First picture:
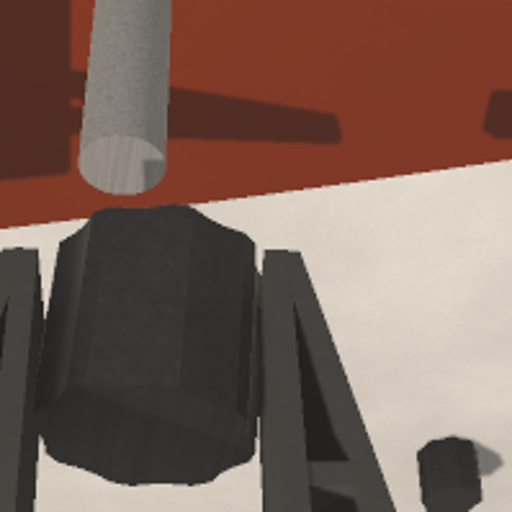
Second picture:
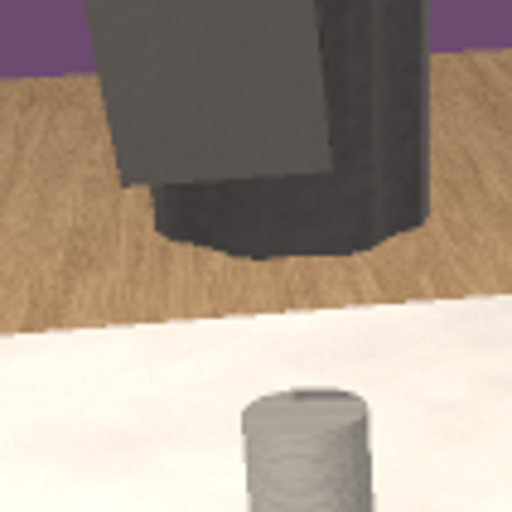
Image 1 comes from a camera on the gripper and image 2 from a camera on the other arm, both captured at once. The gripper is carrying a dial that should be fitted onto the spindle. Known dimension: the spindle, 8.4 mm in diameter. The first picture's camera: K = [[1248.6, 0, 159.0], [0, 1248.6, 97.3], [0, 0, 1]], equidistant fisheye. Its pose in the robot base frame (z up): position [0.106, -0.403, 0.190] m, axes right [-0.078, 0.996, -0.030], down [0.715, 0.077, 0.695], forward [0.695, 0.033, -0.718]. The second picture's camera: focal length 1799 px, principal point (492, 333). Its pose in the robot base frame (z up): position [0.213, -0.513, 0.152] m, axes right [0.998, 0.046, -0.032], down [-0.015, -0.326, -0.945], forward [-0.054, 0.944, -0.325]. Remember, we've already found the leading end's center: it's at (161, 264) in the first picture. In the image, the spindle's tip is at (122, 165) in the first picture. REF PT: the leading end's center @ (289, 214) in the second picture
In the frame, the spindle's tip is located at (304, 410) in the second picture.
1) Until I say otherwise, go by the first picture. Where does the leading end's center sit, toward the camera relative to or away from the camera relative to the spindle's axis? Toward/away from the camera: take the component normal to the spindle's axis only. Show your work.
The first picture: leading end at (161, 264), spindle at (122, 165)
The second picture: leading end at (289, 214), spindle at (304, 410)
Let g be the gap along the axis, d the offset away from the first picture's camera, and s the offset to the right in the first picture
s ≈ 4.1 mm
In the first picture it looks 8.6 mm out along the axis: 0.73 g + 0.68 d - 0.02 s = 8.6
In the second picture it looks -0.1 mm across the axis (right is positive): 0.99 d + 0.14 s = -0.1
Solving: g = 12.5 mm, d = -0.7 mm
Answer: Toward
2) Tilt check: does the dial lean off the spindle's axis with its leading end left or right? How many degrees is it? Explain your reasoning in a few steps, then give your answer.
Leading end at (161, 264)
10 mm back along its center line: (150, 359)
If it were straight, that would be at (157, 357)
The difference has a component of 6.4 px left
At about 11.85 px/mm, that's 6.4 / 11.85 = 0.5 mm
Its tail end leans asin(0.5 / 10) = 3° that way, so its leading end points right
Answer: Right, 3 degrees
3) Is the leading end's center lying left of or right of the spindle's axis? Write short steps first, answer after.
Leading end at (161, 264), spindle at (122, 165)
Gap along the axis ≈ 12.4 mm
Pushed straight on, it lands at (164, 163)
Its miss has a component of 42.6 px right
Scale that way ≈ 10.4 px/mm
Offset = 42.6 / 10.4 = 4.1 mm
Answer: Right
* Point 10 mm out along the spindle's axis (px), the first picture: (116, 246)
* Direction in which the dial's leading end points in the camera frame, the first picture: [0.09, -0.73, 0.68]
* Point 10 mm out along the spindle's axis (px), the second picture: (294, 266)
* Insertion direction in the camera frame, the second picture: [0.03, 0.95, 0.33]
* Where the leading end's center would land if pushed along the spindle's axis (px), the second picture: (302, 388)
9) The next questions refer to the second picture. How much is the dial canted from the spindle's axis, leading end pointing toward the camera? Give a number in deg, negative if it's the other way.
-3
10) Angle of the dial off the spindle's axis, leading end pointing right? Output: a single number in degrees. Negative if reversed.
-2
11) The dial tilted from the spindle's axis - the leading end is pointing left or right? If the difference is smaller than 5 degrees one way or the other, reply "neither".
neither
